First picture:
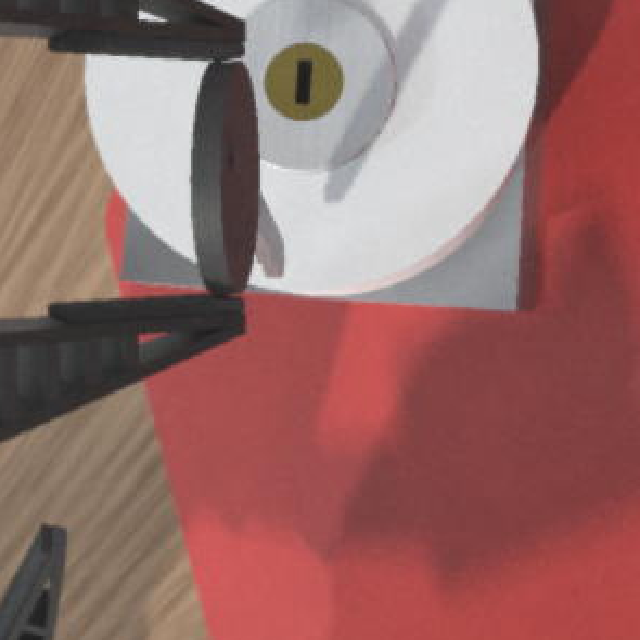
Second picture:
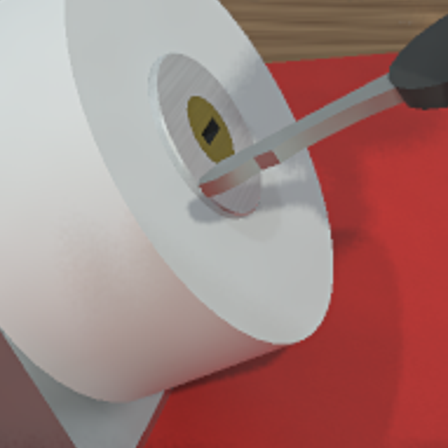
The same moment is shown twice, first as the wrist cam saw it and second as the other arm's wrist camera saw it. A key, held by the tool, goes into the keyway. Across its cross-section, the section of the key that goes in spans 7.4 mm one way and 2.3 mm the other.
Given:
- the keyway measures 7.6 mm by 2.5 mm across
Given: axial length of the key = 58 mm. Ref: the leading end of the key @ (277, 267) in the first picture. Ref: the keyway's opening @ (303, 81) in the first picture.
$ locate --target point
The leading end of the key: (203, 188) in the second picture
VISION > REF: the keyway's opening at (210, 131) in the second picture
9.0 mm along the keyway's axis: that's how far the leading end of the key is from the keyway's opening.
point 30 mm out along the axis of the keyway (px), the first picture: (274, 38)
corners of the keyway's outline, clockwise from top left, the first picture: (298, 59), (312, 59), (309, 104), (294, 104)
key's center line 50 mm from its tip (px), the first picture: (220, 162)
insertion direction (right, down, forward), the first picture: [0.14, 0.12, 0.98]
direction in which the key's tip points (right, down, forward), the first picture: [0.12, 0.31, 0.94]
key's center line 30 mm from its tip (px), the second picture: (389, 91)
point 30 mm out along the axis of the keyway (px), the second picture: (363, 56)
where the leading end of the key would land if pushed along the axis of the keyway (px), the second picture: (154, 210)
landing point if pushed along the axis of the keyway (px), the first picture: (286, 269)

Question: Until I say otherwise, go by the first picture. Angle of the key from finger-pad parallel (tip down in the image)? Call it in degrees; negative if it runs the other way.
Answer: 18

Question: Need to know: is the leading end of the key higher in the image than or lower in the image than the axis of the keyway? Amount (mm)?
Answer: lower, 31.2 mm

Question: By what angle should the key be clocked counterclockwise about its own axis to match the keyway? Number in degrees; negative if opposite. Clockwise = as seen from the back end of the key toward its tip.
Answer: -3

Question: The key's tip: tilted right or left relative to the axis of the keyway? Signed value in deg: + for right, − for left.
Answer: -1

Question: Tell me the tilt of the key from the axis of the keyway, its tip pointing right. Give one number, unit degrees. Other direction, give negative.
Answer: -1

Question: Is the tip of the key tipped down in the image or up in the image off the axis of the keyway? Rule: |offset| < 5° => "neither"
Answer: down

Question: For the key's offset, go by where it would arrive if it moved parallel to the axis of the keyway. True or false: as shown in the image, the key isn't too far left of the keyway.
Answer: False

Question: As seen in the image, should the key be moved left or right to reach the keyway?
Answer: Right
